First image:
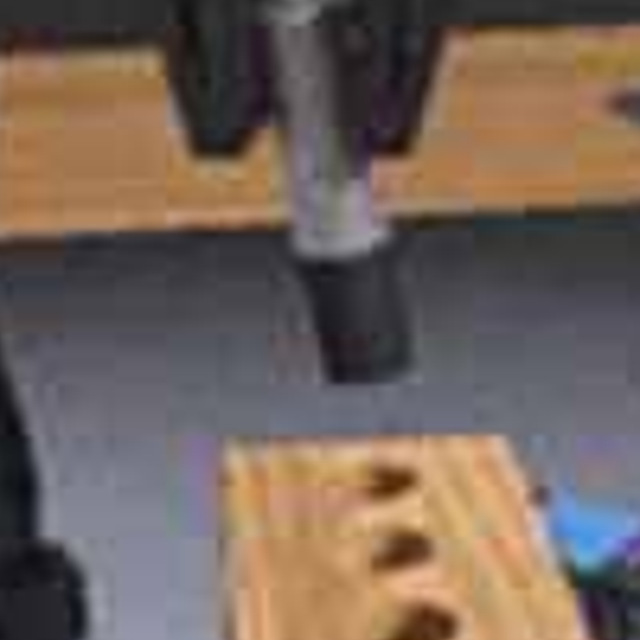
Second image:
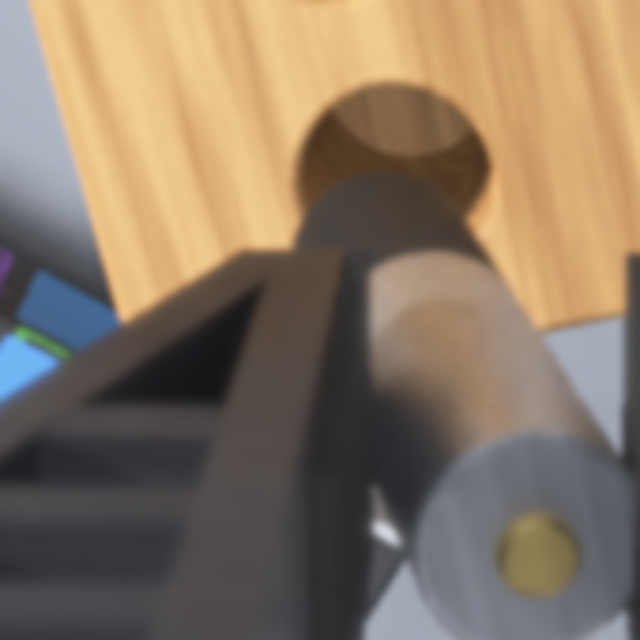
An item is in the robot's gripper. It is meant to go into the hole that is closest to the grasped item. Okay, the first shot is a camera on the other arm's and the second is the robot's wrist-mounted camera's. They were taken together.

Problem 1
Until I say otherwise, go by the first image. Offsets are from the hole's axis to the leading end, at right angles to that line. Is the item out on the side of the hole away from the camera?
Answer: Yes
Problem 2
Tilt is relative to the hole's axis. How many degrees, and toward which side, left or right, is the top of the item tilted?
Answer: 11 degrees, left
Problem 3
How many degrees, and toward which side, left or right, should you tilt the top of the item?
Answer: 11 degrees, right
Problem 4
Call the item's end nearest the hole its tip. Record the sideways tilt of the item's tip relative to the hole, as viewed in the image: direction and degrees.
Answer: Right, 11°
